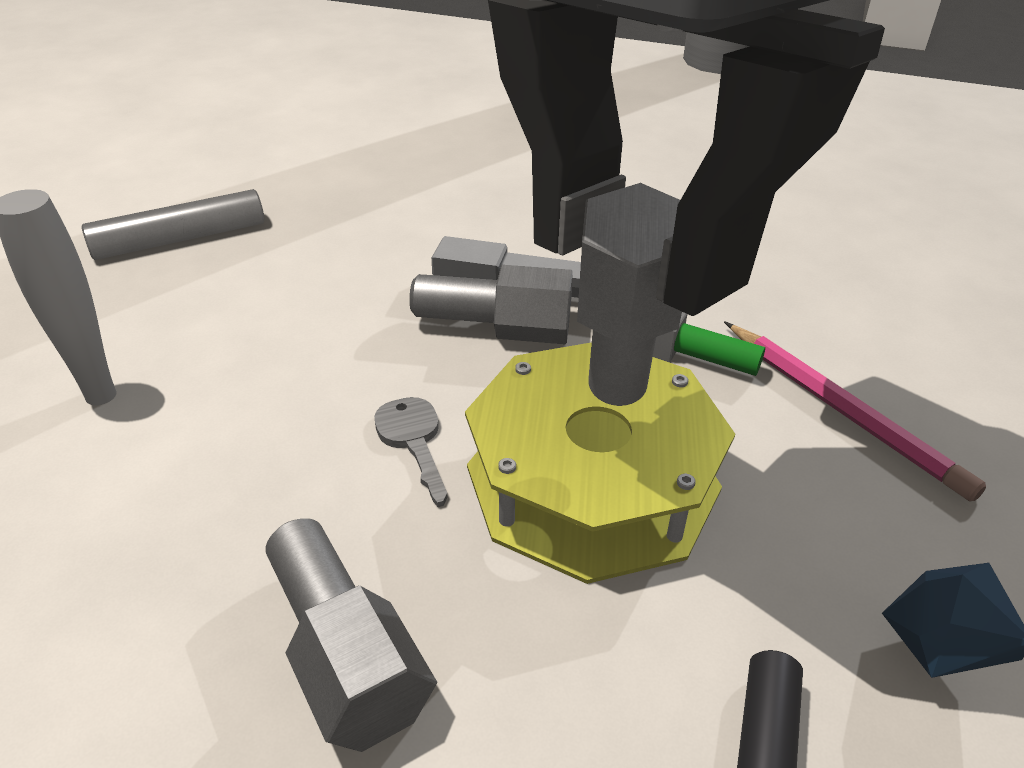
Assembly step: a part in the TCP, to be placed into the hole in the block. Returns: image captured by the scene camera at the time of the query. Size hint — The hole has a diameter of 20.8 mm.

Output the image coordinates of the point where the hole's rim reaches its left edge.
(565, 424)
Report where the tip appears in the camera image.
(617, 386)
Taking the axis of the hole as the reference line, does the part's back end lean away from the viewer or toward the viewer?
toward
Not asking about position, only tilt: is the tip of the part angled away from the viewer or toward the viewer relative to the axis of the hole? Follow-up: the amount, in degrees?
12 deg away
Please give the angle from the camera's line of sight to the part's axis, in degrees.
38
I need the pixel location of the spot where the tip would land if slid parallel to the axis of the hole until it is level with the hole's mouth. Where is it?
(611, 434)
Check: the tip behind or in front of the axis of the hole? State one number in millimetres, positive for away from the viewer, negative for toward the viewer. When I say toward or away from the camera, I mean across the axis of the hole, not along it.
-1.7
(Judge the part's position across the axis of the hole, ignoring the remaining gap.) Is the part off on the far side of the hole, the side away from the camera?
No
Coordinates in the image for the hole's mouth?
(598, 428)
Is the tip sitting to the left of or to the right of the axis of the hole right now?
right
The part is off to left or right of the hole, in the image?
Right
